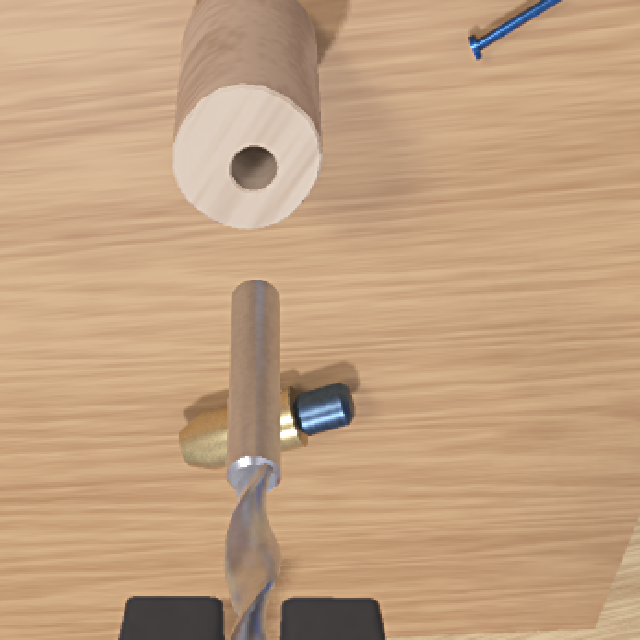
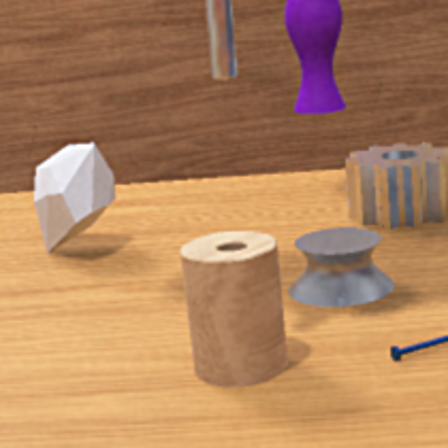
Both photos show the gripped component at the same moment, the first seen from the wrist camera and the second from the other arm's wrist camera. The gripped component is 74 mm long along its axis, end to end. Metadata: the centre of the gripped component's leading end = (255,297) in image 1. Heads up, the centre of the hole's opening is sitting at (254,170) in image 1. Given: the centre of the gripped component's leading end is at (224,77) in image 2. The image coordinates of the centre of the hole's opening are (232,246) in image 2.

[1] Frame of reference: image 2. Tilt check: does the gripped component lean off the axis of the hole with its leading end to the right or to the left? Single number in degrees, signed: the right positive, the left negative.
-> 0

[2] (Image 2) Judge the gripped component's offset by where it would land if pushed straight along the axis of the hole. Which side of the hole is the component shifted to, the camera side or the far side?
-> The far side, 7.7 mm.

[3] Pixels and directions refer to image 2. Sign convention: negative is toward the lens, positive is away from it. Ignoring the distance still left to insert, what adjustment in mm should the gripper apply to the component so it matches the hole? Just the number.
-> -7.7
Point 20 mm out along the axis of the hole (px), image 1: (253,246)
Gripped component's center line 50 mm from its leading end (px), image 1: (252,596)
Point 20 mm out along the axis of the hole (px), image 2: (224,170)
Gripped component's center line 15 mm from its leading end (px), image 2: (219,19)
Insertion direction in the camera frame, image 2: [0.06, 0.96, 0.28]
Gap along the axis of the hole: 42.1 mm
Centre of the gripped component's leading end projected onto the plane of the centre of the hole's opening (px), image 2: (239,236)
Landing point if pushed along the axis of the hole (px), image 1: (257,122)

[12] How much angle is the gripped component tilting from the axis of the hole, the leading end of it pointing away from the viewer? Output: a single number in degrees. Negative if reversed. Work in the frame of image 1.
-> 0

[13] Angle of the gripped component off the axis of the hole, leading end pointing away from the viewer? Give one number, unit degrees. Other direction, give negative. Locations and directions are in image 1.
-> 0
